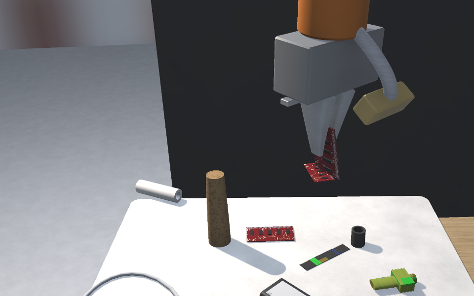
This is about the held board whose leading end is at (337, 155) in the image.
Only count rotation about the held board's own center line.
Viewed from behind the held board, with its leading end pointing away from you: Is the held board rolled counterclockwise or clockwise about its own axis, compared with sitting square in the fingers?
clockwise
